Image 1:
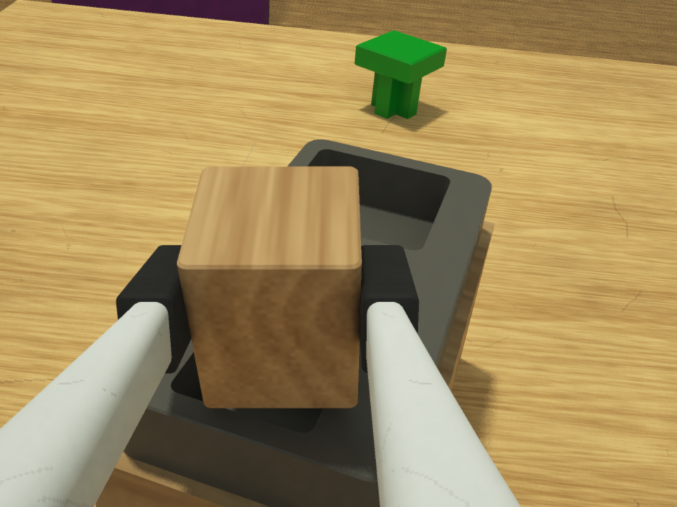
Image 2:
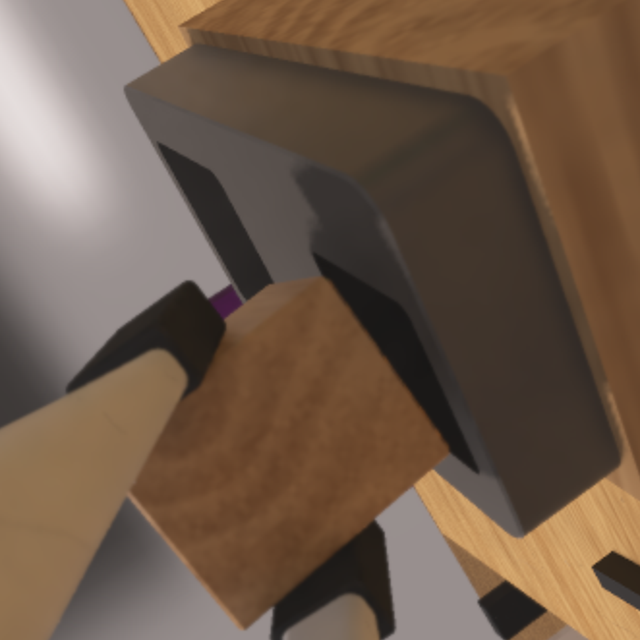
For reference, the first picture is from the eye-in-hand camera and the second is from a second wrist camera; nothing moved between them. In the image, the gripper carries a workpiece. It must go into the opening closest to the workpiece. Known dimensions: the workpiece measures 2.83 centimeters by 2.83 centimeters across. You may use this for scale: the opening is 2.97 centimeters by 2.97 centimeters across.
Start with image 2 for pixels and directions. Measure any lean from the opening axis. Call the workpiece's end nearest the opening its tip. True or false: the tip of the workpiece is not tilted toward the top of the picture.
False
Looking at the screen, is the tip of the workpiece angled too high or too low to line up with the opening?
Too high
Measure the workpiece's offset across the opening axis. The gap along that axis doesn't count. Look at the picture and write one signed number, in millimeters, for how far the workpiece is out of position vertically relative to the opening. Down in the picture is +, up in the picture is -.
-3 mm
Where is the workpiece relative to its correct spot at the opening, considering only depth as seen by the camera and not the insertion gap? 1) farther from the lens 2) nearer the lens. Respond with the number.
2
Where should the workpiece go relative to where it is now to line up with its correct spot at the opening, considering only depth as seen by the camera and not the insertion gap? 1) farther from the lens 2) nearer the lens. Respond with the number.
1
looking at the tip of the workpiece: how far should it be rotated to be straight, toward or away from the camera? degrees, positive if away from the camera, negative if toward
-2°
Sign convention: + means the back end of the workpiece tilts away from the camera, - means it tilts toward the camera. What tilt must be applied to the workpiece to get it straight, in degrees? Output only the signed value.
+2
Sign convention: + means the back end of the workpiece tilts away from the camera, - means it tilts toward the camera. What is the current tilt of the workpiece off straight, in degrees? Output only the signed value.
-2
